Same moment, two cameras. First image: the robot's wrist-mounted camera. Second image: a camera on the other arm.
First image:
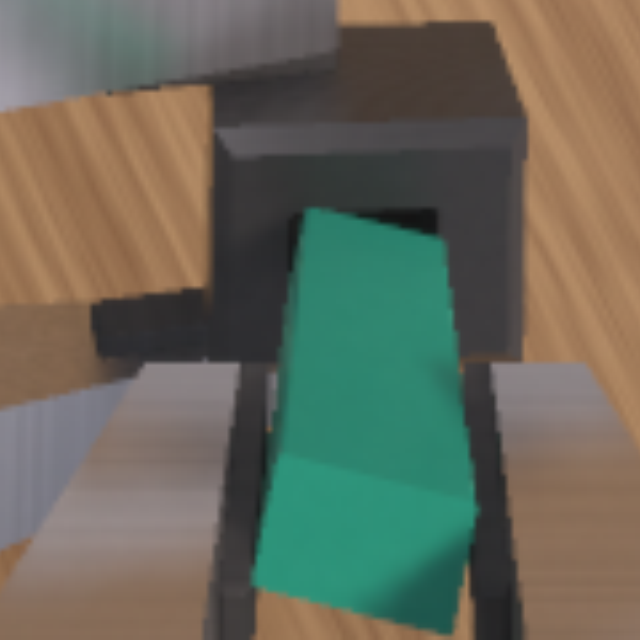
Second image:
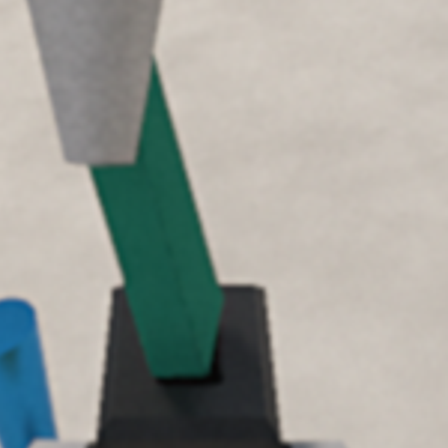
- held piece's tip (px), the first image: [366, 267]
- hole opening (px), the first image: [364, 257]
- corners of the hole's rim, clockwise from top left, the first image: [291, 216], [437, 210], [436, 298], [290, 305]
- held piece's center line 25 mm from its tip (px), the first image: [365, 369]
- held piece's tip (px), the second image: [188, 335]
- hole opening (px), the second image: [189, 347]
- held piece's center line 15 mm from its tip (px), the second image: [158, 234]
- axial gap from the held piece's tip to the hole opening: 1.8 mm
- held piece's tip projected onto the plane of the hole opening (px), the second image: [188, 347]
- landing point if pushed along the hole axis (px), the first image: [364, 256]
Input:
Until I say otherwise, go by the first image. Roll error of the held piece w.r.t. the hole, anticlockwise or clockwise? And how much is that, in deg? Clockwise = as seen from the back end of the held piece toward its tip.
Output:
12° clockwise
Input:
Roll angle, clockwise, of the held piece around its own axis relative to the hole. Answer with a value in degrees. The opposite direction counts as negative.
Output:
12
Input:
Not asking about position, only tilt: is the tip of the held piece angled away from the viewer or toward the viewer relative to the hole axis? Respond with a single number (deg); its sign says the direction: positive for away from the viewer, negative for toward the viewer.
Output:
15
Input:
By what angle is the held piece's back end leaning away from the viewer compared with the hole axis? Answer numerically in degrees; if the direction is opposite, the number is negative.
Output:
-15
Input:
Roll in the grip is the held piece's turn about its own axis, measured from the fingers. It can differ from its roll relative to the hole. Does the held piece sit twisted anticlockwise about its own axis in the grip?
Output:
no
